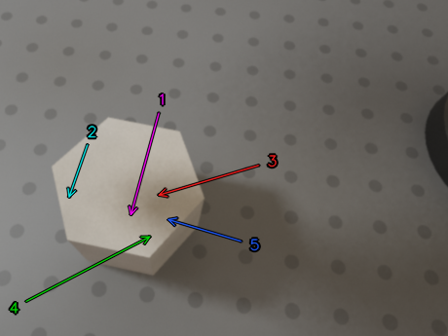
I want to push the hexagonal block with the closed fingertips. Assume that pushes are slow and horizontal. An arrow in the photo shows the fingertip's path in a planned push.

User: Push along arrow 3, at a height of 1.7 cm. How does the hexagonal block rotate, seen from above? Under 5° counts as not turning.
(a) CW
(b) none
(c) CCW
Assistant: b
